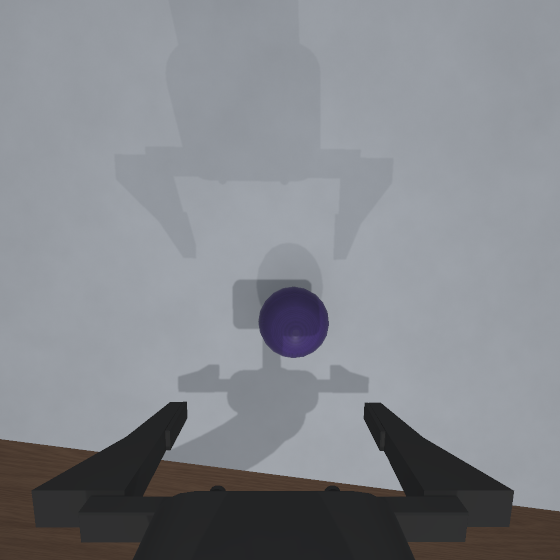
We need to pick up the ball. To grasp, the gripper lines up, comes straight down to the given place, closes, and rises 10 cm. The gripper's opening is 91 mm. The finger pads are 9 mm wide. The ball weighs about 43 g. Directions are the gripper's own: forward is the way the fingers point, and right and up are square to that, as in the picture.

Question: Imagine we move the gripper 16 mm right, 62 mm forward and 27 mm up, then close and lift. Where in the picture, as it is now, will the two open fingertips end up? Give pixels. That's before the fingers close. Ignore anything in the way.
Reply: [236, 323] and [359, 324]

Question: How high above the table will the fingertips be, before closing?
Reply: 26 mm

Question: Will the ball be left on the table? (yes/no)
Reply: no

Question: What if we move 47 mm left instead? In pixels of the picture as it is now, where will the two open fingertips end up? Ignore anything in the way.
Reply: [96, 409] and [273, 409]

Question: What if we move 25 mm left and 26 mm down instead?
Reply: [141, 456] and [314, 456]
